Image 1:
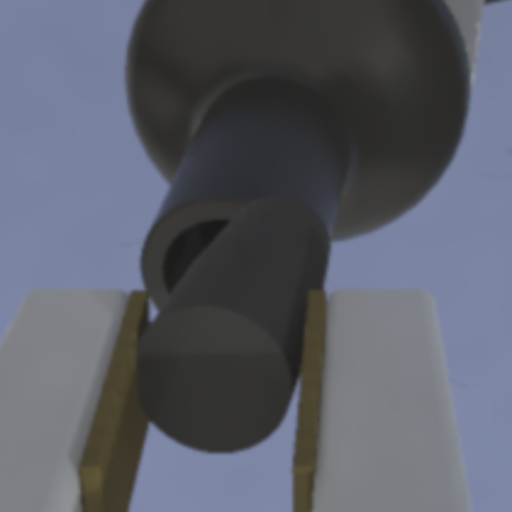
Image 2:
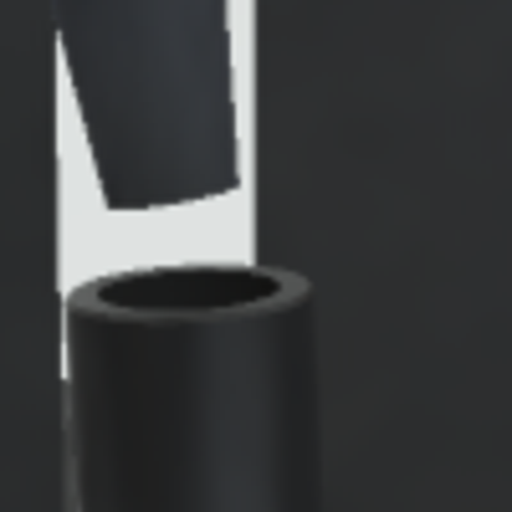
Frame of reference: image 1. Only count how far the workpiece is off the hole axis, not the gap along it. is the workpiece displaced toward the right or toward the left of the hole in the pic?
toward the right
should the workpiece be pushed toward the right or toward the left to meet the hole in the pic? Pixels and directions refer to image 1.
toward the left
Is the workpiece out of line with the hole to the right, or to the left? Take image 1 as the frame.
right
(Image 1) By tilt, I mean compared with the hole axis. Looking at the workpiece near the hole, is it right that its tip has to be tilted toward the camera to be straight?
Yes
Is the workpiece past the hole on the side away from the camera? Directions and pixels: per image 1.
No
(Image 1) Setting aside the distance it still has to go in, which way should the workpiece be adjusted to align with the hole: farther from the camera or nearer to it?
Farther
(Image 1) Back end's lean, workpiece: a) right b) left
b
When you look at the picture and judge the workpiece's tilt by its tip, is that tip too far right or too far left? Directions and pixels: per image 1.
The tip is too far right.
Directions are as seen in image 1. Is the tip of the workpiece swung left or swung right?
It's swung right.
